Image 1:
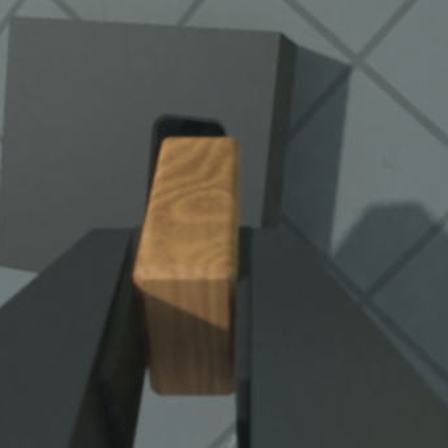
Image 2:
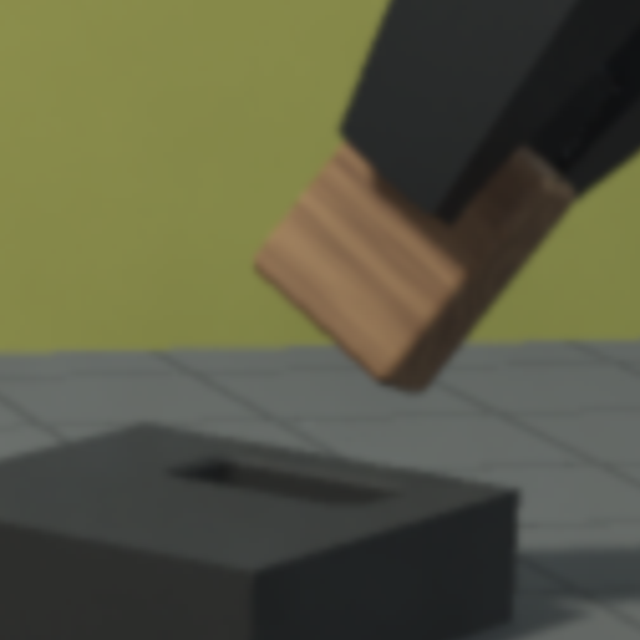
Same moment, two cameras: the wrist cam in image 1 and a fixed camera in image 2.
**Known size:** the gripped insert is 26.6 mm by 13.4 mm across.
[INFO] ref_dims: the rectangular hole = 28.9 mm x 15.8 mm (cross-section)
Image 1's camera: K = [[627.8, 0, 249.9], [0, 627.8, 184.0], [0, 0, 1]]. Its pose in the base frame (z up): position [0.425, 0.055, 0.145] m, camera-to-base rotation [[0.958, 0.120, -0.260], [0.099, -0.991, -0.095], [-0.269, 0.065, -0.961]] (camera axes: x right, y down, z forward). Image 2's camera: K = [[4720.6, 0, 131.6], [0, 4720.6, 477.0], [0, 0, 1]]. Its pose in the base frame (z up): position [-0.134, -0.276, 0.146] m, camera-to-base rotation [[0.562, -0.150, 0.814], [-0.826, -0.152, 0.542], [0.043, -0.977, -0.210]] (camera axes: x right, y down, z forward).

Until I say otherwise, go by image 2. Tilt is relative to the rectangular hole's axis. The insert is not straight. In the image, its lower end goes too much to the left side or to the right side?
left
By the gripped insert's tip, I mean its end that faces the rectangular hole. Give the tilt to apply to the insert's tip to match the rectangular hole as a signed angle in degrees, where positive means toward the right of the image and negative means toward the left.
+35°
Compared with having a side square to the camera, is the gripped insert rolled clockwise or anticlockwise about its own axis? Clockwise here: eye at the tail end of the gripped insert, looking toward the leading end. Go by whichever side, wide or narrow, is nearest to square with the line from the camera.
Clockwise
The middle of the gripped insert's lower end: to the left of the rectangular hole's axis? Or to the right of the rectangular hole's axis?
Right
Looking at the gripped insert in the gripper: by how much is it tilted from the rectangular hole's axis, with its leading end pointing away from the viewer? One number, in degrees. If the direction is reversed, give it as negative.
1
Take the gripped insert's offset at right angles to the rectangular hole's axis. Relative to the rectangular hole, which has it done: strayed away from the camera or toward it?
away
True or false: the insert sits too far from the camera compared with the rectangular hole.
True
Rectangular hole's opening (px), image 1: (184, 186)
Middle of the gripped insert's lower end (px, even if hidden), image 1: (204, 196)
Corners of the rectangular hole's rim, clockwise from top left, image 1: (156, 116), (225, 123), (212, 257), (145, 246)
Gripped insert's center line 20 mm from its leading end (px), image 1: (196, 271)
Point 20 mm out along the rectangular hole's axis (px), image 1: (144, 194)
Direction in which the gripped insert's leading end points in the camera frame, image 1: [0.00, -0.58, 0.82]
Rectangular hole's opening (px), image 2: (286, 480)
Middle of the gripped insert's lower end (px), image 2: (333, 332)
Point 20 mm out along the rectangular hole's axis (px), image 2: (294, 328)
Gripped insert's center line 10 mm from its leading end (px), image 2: (379, 272)
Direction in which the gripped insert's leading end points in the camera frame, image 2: [-0.60, 0.77, 0.21]
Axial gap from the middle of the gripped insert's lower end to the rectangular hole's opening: 1.80 cm
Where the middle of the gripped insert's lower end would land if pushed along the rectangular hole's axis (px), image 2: (325, 466)
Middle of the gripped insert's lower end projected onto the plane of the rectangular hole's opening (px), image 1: (233, 189)
